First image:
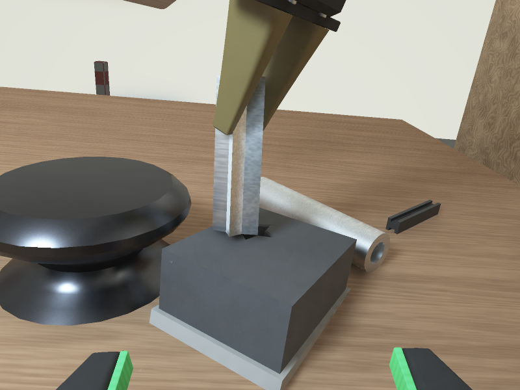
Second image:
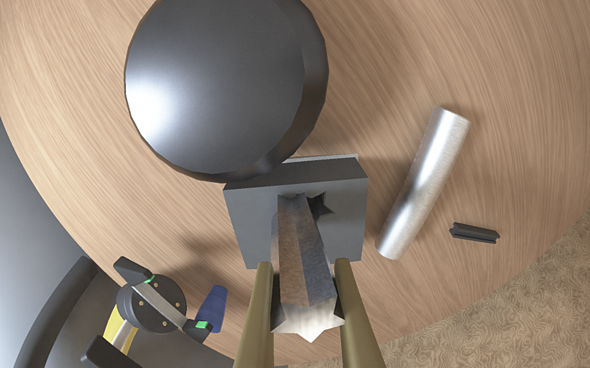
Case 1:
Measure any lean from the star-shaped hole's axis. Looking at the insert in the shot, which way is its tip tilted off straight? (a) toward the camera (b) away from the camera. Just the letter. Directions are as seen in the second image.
b

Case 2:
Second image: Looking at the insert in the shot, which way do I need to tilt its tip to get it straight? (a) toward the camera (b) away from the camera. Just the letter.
a

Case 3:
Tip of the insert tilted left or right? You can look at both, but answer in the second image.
Left

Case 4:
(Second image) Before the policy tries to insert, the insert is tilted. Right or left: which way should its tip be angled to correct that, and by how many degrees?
Right, 4.6 degrees

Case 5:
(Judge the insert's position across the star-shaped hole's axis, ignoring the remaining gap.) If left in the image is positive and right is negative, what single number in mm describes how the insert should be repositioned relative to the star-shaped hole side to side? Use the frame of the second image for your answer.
-13.5 mm

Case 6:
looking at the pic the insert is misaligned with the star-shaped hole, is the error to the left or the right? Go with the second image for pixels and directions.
to the left

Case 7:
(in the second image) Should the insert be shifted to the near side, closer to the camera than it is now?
No

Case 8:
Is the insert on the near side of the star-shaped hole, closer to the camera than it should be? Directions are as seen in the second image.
Yes

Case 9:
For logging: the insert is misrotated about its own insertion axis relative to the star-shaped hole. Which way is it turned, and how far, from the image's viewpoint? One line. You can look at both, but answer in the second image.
clockwise 2.2 degrees

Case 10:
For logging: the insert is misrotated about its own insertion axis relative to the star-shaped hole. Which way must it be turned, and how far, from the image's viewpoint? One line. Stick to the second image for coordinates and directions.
counterclockwise 2.2 degrees

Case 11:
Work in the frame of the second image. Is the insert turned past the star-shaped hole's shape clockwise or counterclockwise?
clockwise
